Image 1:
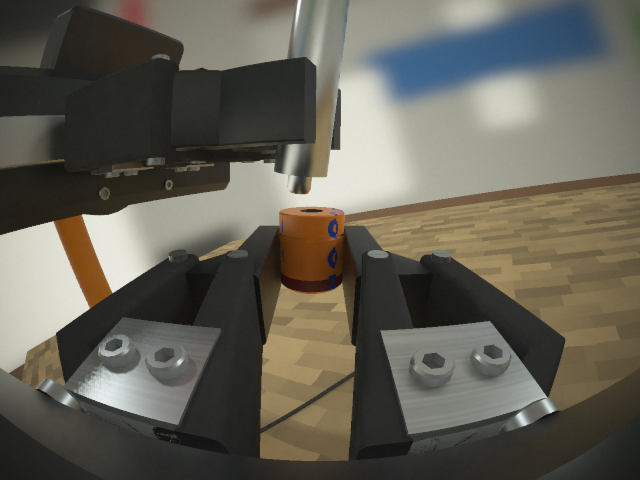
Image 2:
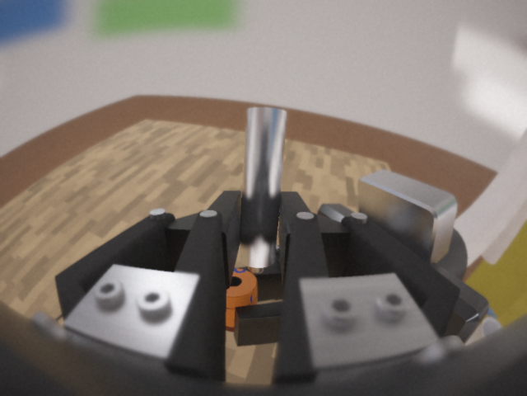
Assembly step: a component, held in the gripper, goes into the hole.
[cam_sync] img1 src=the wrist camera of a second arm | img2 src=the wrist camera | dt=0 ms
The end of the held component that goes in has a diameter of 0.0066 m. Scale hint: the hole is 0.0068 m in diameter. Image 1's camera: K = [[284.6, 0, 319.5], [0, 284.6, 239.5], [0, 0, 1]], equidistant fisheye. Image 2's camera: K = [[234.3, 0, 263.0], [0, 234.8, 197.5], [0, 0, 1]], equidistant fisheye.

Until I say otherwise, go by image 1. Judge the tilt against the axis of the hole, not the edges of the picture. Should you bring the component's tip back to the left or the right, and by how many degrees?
The right, 6.0°
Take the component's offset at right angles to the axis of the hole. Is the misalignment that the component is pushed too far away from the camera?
No
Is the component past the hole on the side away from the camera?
No
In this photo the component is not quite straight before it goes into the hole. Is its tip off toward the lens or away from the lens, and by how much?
Away from the lens, 5.8°
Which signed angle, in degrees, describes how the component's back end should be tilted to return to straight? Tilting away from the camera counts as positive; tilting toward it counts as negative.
+5.8°
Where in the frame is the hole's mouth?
x=311, y=210
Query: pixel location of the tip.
x=298, y=192
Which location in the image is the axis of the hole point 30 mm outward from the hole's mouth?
x=312, y=114
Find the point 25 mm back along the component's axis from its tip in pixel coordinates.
x=308, y=102
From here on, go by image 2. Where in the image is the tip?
x=256, y=270
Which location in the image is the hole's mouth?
x=233, y=281
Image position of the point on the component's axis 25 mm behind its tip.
x=259, y=212
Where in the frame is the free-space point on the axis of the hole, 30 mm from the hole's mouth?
x=229, y=218
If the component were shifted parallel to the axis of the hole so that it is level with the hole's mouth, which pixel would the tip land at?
x=256, y=282
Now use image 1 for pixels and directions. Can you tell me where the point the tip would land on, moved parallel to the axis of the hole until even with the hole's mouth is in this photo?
x=298, y=215
